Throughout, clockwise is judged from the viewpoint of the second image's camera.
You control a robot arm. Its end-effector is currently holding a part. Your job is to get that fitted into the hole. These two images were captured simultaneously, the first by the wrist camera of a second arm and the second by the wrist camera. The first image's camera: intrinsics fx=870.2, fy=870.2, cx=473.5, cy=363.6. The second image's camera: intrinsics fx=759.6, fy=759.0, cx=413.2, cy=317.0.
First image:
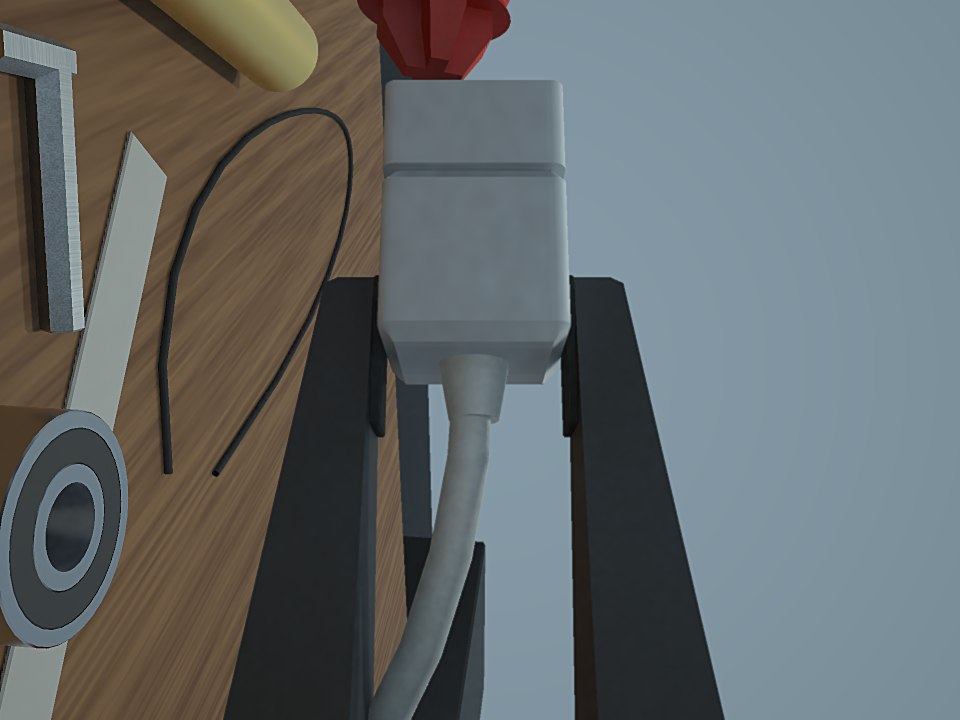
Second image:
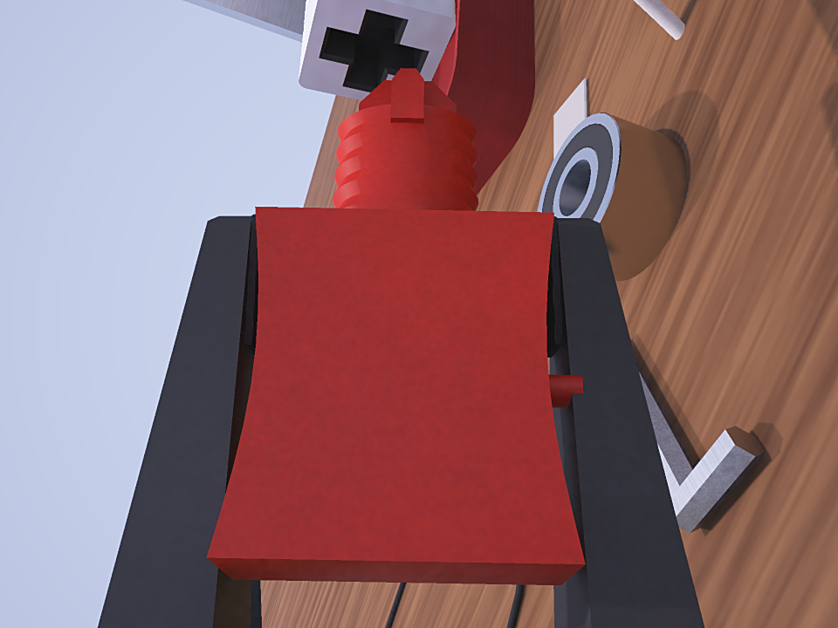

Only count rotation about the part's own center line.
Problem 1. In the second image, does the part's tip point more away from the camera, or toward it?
Away
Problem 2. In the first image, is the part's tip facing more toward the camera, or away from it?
Toward
